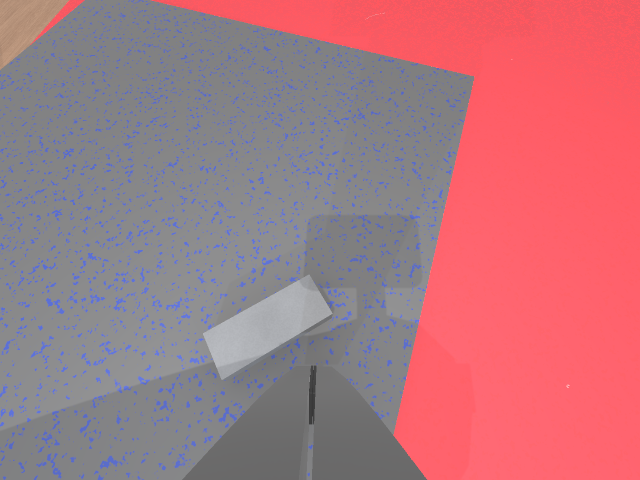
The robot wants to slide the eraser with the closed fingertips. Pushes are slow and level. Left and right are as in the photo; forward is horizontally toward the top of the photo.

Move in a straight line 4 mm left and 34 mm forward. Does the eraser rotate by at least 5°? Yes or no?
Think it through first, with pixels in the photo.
The push goes from [313, 378] to [305, 303].
In the photo, it goes mostly up.
The center of mass is at [270, 325].
The push's line passes right of the center of mass.
Pushing up, right of the center of mass, turns it counterclockwise.
Answer: Yes

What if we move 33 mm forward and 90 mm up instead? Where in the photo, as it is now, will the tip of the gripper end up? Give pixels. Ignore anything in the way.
[308, 224]

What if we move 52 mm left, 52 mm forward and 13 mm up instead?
[208, 262]
